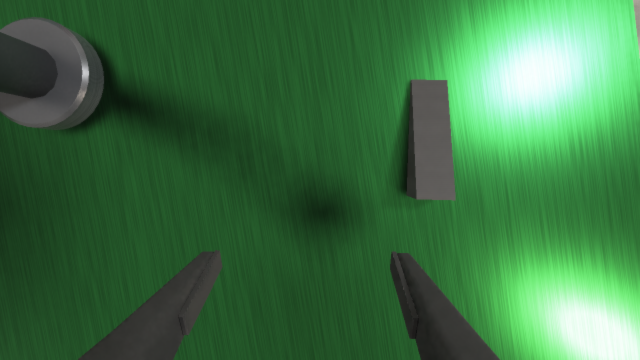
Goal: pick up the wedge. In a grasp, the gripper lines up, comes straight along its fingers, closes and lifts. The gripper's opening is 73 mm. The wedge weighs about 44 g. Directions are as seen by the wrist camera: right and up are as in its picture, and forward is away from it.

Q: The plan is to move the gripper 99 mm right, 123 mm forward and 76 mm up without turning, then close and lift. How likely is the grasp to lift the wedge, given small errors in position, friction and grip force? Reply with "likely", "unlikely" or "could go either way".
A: likely

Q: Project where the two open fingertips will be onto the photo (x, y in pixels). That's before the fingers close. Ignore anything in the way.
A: [387, 130] and [475, 129]

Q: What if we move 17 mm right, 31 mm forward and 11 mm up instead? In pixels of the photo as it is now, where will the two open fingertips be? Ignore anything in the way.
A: [272, 222] and [409, 222]

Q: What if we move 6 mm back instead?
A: [216, 262] and [393, 263]

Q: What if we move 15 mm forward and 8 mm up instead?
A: [231, 234] and [383, 235]

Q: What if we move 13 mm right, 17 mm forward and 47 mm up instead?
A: [258, 154] and [408, 154]

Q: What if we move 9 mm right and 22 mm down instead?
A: [243, 307] and [412, 310]

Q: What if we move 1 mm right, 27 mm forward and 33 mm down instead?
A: [240, 307] and [380, 309]

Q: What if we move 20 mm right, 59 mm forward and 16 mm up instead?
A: [283, 208] and [400, 208]
